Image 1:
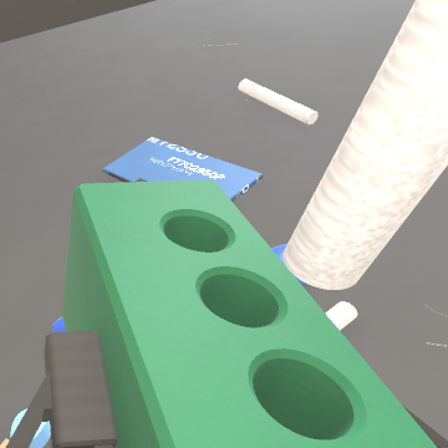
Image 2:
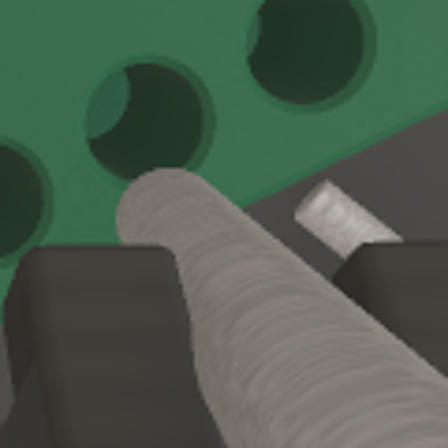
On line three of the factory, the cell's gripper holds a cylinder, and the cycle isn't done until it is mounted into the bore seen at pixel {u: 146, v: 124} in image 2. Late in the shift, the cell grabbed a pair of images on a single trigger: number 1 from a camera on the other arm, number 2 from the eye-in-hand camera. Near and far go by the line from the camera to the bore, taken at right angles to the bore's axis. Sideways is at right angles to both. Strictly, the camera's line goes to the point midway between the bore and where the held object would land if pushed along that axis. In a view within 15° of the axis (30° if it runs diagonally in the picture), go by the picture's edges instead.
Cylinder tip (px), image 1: (319, 265)
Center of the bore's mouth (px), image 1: (240, 294)
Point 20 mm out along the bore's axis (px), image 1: (301, 166)
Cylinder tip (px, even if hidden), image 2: (169, 219)
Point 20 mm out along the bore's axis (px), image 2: (217, 159)
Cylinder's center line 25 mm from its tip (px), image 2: (217, 278)
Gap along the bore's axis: 7.7 mm
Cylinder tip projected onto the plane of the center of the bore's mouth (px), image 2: (144, 201)
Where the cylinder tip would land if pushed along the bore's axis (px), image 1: (293, 307)
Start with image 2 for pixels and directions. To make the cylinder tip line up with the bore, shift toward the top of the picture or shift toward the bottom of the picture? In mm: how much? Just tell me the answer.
6.1 mm up
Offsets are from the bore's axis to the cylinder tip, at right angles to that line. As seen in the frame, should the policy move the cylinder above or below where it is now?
Above
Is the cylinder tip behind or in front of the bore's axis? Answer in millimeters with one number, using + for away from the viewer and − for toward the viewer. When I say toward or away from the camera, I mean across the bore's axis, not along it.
3.7
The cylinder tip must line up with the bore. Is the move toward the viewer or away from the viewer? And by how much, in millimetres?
3.7 mm toward
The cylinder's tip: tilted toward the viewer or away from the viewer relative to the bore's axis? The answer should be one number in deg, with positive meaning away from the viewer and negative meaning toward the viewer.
9.1
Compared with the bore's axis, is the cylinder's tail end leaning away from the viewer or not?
No
